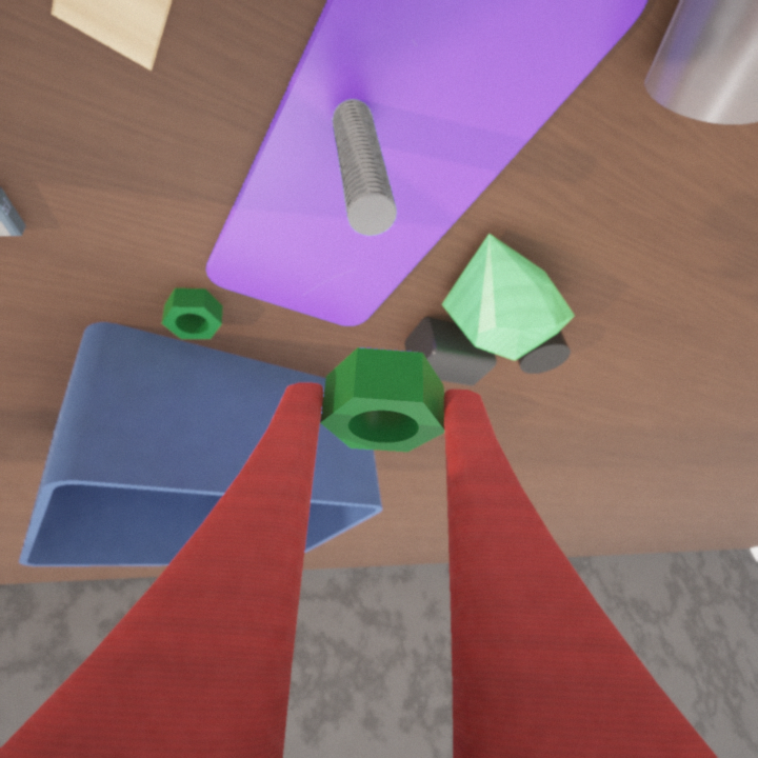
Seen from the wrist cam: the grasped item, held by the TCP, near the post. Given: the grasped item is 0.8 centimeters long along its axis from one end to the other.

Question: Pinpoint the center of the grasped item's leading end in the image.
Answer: (385, 379)
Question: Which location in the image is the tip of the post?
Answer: (372, 216)
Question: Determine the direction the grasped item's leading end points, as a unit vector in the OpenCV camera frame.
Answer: [0.04, -0.83, 0.55]
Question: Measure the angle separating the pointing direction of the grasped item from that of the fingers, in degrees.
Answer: 0.0°
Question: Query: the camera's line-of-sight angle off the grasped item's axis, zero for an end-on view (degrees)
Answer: 56.7°
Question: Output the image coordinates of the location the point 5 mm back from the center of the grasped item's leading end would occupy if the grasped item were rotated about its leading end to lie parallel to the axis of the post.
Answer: (390, 406)
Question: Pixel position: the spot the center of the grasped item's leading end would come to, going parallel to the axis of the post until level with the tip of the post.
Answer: (358, 229)
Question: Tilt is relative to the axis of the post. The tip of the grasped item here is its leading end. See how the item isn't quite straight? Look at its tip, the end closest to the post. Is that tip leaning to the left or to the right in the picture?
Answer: Right
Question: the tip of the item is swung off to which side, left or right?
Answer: right
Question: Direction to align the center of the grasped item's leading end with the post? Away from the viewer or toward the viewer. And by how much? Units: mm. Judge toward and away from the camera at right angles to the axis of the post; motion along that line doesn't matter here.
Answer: toward, 2 mm
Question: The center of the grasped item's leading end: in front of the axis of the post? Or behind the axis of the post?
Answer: behind
